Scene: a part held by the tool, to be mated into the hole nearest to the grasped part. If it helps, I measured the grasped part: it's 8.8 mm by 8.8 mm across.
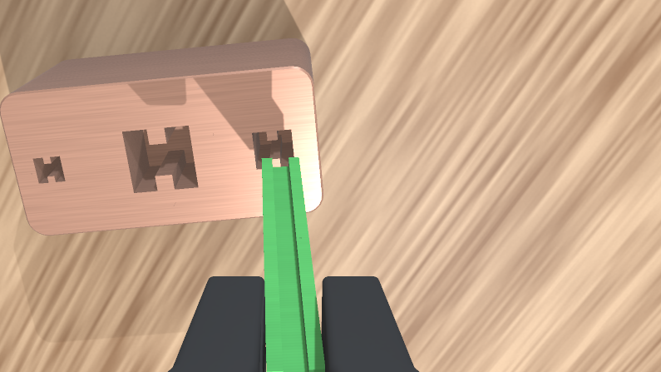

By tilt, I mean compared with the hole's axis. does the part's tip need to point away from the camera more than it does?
yes
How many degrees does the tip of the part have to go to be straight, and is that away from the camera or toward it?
9°, away from the camera
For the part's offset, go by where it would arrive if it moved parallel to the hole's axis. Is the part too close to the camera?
No.
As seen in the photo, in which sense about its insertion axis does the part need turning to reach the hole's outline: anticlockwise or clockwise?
anticlockwise
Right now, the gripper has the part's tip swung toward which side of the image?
Left
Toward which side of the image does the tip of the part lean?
Left
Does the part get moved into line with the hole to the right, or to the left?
left
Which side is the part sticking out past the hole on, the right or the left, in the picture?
right
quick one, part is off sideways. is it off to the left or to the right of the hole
to the right
